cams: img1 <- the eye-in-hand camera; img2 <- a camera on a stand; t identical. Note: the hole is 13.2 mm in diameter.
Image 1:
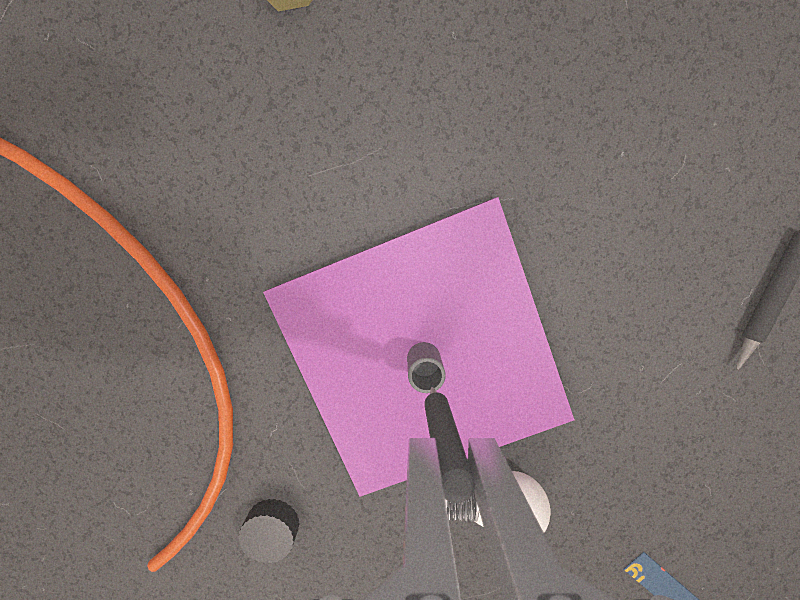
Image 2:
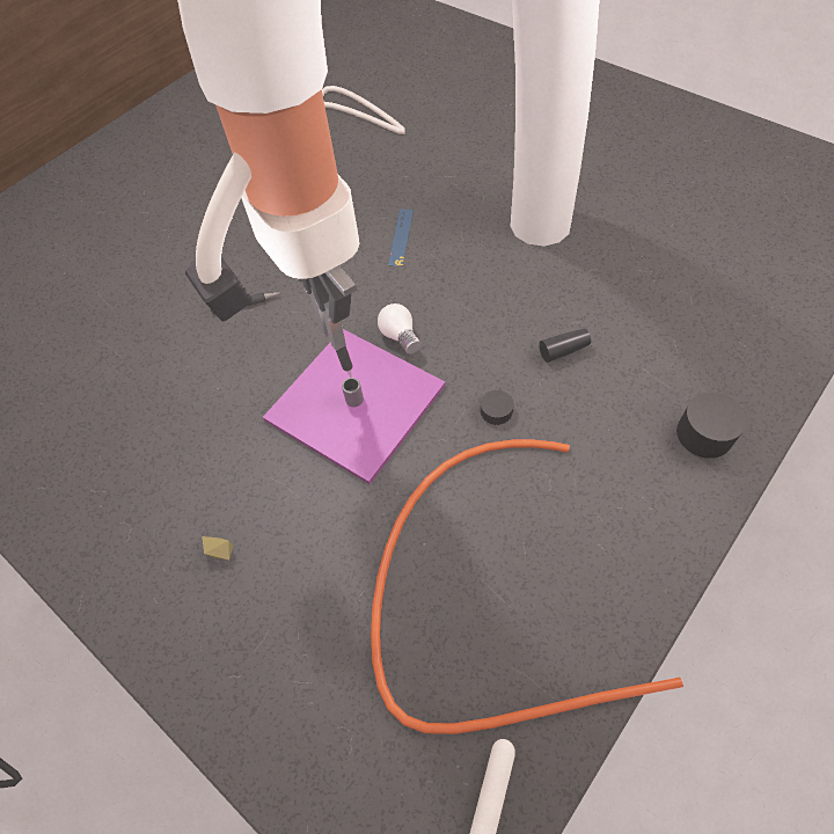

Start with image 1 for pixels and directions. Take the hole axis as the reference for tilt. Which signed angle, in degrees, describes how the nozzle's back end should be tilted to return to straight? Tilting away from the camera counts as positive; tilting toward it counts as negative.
+3°
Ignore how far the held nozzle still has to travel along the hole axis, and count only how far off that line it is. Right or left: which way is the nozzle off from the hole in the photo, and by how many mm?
Right, 1.4 mm
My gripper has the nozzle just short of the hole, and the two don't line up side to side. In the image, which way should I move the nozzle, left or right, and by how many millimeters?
Left, 1.4 mm
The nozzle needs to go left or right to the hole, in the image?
Left
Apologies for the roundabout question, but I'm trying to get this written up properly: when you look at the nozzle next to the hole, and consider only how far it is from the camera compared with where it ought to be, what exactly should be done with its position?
Move it closer to the camera
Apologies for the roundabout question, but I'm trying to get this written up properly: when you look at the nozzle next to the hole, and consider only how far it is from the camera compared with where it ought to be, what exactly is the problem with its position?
It's too far from the camera
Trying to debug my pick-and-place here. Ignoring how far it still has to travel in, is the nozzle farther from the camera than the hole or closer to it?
Farther
